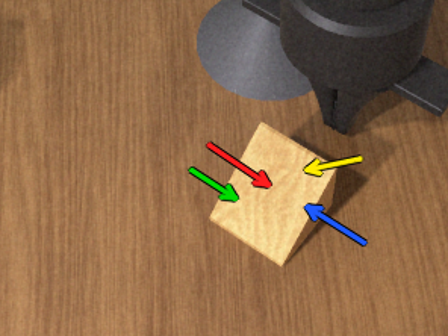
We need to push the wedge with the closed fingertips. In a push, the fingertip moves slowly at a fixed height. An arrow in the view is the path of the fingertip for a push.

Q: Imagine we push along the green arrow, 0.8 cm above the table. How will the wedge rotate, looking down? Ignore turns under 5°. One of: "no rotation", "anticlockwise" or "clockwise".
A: anticlockwise
